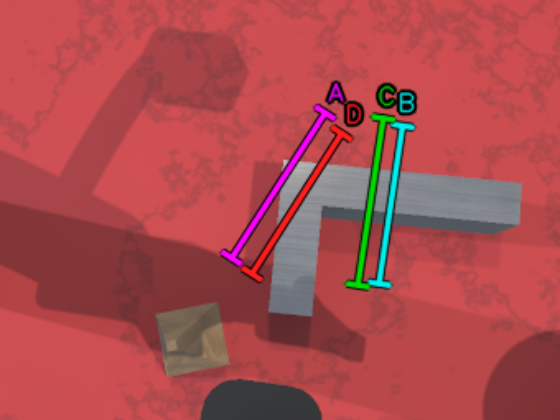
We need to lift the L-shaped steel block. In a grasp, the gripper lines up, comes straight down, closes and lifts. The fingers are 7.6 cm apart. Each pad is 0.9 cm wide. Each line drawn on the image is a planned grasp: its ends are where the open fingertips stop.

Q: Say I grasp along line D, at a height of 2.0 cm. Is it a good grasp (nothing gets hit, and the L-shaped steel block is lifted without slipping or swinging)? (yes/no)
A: no
